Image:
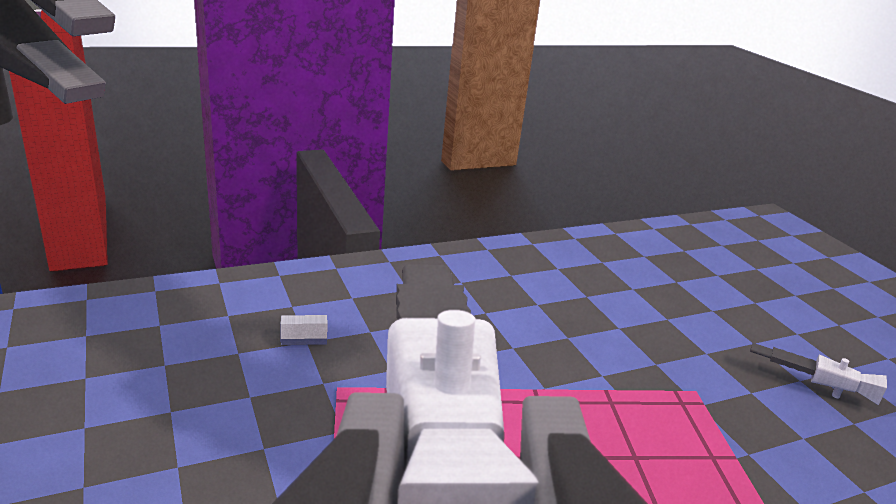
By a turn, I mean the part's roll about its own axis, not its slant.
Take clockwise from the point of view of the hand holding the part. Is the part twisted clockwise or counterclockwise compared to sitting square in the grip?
clockwise
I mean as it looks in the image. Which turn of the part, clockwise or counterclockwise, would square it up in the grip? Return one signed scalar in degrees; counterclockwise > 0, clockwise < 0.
3
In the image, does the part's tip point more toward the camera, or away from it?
away
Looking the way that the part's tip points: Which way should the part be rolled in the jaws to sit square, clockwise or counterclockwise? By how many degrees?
3 degrees counterclockwise
